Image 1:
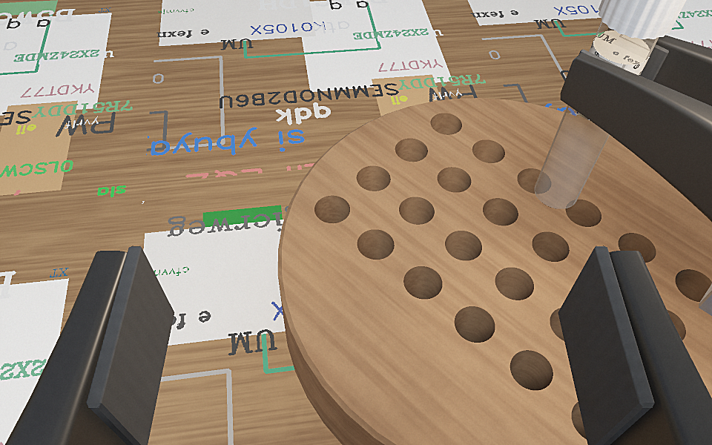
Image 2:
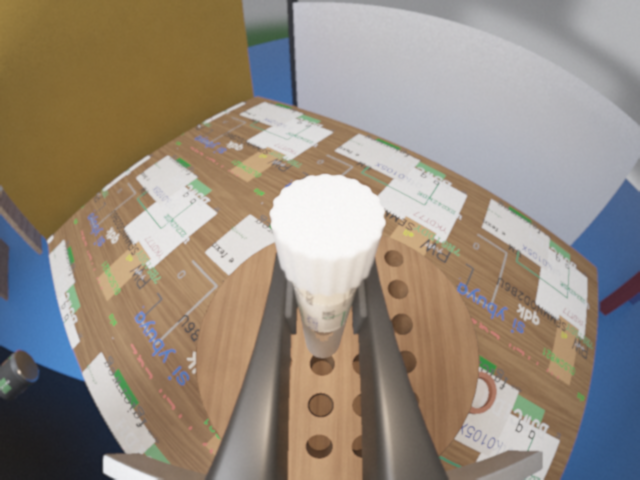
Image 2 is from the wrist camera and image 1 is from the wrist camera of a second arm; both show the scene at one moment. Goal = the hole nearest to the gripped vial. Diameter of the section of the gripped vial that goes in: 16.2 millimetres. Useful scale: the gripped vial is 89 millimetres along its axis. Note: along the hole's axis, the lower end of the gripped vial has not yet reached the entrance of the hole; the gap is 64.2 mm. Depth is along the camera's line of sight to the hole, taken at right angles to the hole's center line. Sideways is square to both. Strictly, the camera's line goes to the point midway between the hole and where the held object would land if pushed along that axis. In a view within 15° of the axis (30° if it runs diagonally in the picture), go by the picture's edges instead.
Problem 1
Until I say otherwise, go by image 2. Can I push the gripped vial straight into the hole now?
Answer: Yes. It's lined up and straight, so push it straight in.
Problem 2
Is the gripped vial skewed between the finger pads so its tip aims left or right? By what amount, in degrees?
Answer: 0.0°
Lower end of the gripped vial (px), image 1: x=555, y=194
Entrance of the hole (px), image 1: x=514, y=283
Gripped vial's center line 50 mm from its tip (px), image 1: x=601, y=90
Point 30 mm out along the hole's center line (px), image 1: x=531, y=245
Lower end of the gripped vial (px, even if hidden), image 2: x=322, y=341
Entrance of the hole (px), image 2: x=322, y=363
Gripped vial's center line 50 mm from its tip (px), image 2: x=324, y=301
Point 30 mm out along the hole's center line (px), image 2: x=322, y=355
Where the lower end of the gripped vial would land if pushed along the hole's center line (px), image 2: x=321, y=363
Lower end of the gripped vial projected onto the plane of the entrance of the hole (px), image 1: x=514, y=283
